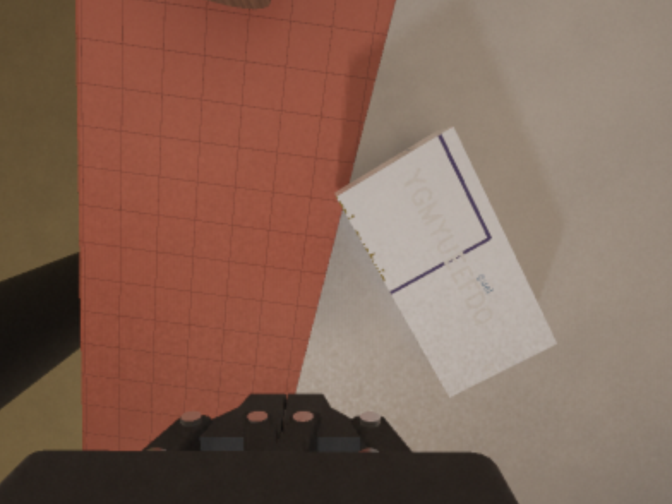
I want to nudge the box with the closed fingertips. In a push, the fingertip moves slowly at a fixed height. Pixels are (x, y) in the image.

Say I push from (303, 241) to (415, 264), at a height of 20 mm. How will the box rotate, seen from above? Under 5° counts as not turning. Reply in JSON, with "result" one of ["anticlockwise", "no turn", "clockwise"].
{"result": "clockwise"}
